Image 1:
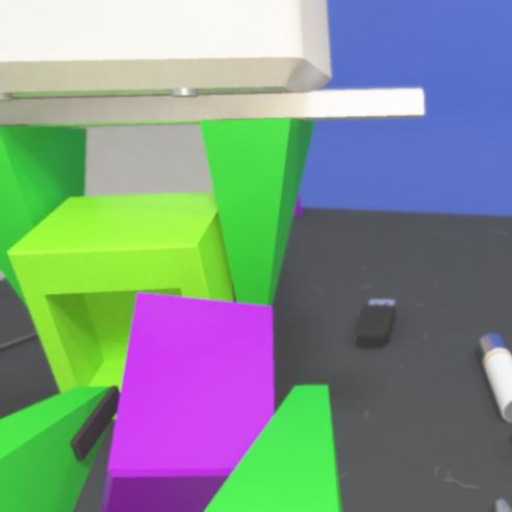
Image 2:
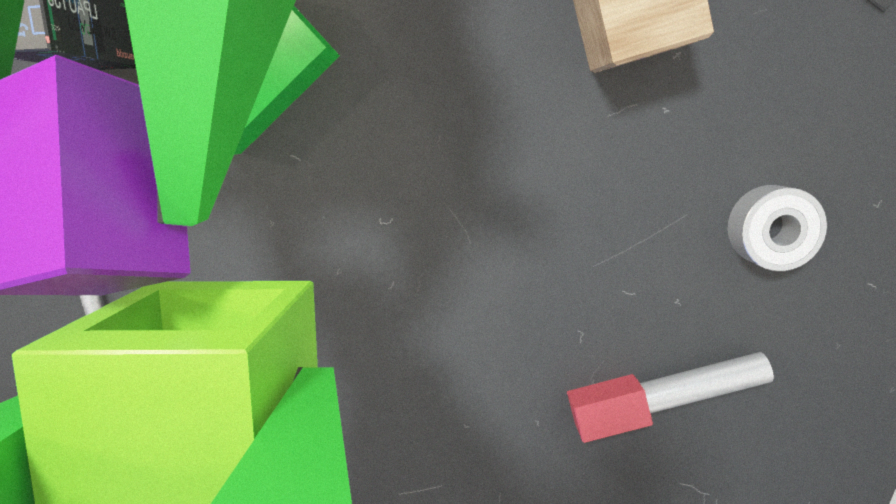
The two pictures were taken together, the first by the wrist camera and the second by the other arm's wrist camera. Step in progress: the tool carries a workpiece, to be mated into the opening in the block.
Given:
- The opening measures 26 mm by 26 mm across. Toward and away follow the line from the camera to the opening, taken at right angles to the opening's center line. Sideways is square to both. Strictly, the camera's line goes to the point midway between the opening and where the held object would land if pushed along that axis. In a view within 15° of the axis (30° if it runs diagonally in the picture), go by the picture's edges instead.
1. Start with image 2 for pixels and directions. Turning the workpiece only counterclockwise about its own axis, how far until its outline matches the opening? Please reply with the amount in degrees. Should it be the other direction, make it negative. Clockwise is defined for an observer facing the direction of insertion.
+22.2
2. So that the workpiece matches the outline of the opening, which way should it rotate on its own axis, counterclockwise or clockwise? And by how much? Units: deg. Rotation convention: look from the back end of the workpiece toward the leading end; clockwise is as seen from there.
22.2 deg counterclockwise
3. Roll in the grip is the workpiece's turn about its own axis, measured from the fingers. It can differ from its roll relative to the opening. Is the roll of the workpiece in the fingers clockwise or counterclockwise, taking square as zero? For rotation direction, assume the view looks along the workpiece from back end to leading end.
clockwise
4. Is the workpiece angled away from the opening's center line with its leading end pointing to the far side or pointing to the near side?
near side
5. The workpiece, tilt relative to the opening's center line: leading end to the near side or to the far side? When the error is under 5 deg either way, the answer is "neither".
near side
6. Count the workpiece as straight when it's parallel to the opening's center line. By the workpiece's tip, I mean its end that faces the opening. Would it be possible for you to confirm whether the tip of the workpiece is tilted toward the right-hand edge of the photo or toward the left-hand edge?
It is tilted toward the left-hand edge.
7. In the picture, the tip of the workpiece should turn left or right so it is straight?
right
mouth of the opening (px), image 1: (128, 344)
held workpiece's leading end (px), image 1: (197, 334)
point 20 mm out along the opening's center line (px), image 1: (88, 410)
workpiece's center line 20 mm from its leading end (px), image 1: (190, 424)
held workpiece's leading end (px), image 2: (86, 286)
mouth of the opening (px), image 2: (195, 307)
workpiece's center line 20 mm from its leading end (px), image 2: (80, 175)
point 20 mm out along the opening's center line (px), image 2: (185, 199)
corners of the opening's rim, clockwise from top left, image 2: (83, 330), (158, 289), (284, 289), (241, 330)
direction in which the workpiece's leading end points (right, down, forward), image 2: [0.13, 0.98, -0.13]
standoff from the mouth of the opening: 6 mm
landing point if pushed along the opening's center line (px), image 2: (90, 316)
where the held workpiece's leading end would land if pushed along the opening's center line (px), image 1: (204, 319)
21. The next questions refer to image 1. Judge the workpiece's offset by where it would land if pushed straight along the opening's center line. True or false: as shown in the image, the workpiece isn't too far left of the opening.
True
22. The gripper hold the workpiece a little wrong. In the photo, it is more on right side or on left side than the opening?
Right side
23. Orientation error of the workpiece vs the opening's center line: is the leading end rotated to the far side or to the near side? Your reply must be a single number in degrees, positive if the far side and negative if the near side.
-11.9
